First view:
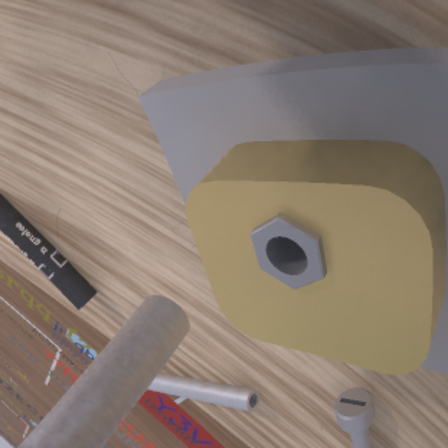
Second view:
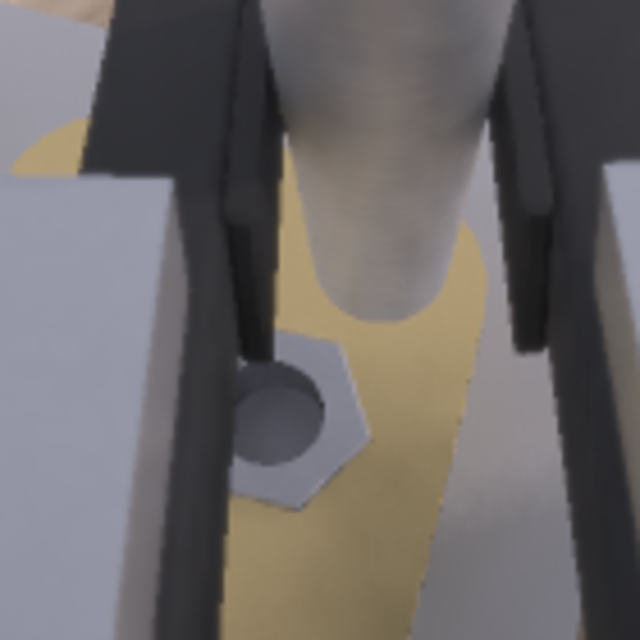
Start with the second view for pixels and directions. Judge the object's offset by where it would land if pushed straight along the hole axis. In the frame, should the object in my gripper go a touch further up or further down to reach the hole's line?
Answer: down
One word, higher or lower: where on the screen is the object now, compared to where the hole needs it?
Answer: higher
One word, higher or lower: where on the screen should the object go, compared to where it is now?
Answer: lower
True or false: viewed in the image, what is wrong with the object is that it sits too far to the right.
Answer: True
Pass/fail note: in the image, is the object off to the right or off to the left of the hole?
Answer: Off to the right
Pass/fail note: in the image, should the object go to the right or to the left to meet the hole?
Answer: To the left
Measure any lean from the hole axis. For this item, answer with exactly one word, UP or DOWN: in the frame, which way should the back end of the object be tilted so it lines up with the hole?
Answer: UP
